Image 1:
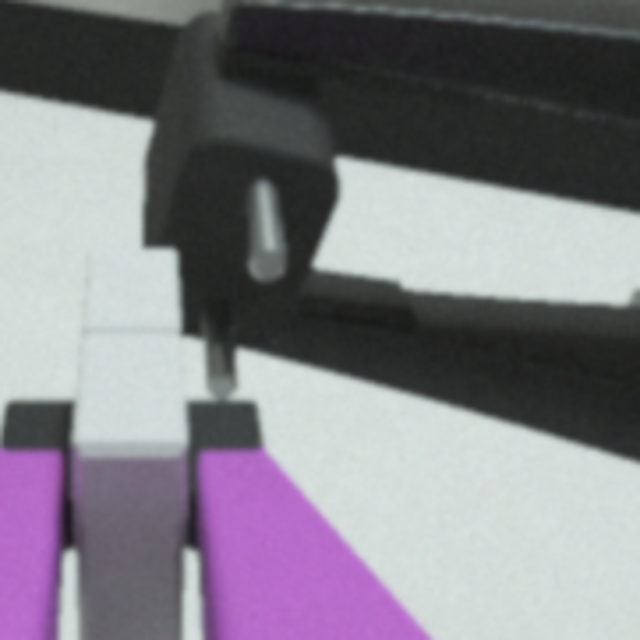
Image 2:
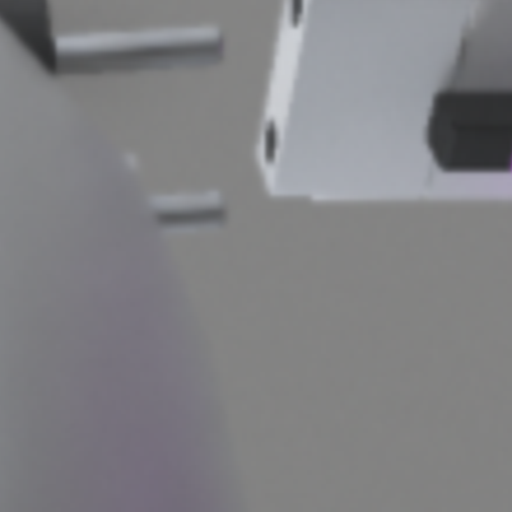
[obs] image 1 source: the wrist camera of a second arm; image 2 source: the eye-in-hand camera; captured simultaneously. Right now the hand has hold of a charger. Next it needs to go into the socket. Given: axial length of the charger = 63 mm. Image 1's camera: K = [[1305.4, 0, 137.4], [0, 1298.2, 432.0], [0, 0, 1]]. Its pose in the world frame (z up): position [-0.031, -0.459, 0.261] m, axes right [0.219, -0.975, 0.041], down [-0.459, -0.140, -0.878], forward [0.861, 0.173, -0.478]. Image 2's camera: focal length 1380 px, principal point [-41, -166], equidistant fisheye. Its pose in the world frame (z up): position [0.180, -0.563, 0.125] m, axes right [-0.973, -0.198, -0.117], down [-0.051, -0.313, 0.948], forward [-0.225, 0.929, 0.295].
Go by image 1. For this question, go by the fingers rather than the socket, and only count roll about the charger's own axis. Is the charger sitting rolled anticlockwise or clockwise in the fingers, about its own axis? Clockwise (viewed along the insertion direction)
Anticlockwise
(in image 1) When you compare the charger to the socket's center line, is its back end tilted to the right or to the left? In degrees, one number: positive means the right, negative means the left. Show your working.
Tip at [244, 329]
50 mm back along its center line: [228, 146]
If it were straight, that would be at [222, 184]
The difference has a component of 7.9 px to the right
At about 6.45 px/mm, that's 7.9 / 6.45 = 1.2 mm
Its back end leans asin(1.2 / 50) = 1° that way, so its tip points to the left
So: 1
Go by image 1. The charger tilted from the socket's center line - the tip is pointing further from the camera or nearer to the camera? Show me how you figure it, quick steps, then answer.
Tip at [244, 329]
50 mm back along its center line: [228, 146]
If it were straight, that would be at [222, 184]
The difference has a component of 37.7 px nearer to the camera
At about 6.11 px/mm, that's 37.7 / 6.11 = 6.2 mm
Its back end leans asin(6.2 / 50) = 7° that way, so its tip points further from the camera
So: Further
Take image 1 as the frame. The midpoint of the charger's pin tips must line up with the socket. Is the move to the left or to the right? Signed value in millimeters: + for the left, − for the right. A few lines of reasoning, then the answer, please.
Tip at [244, 329], socket at [132, 362]
Gap along the axis ≈ 9.6 mm
Pushed straight in, it lands at [250, 366]
Its miss has a component of 117.5 px to the right
Scale that way ≈ 8.48 px/mm
Offset = 117.5 / 8.48 = 13.9 mm
So: 13.9
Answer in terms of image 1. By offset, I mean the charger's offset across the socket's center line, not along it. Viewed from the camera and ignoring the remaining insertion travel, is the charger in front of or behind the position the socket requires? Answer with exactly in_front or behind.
behind
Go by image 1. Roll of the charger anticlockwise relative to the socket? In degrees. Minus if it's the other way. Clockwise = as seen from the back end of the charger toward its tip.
15
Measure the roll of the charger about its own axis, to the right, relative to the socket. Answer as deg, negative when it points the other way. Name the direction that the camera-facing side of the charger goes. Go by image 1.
15
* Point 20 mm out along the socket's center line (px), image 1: [132, 289]
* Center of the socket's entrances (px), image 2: [283, 74]
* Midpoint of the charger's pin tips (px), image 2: [222, 128]
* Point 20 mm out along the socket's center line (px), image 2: [118, 66]
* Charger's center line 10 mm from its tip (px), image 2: [132, 135]
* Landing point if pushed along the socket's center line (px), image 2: [307, 131]
